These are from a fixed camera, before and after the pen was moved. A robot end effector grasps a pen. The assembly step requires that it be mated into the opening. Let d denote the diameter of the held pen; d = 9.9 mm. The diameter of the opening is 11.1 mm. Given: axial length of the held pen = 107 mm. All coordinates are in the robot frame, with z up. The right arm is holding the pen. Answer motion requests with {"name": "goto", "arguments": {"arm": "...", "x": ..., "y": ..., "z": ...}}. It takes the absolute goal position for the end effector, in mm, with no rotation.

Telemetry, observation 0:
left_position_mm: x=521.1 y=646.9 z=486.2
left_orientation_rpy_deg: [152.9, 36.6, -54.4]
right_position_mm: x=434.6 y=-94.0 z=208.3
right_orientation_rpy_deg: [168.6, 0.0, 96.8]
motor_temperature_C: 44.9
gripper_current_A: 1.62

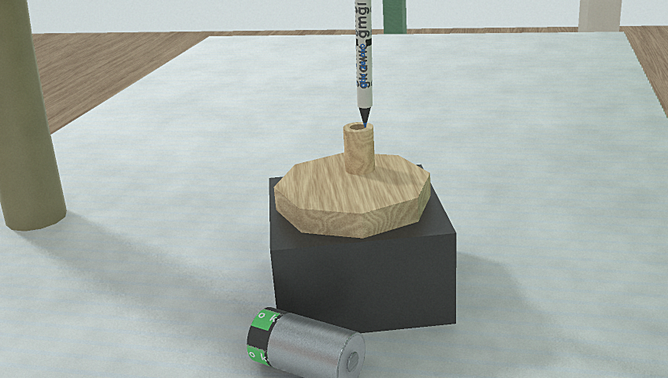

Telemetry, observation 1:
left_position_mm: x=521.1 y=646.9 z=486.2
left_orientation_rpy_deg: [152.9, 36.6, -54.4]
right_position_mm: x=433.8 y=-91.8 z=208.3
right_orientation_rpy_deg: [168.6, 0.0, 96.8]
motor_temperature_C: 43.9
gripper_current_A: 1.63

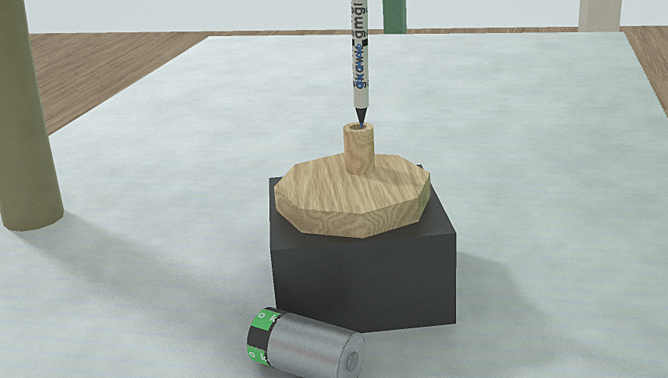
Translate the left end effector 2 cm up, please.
{"name": "goto", "arguments": {"arm": "left", "x": 521.1, "y": 646.9, "z": 506.2}}
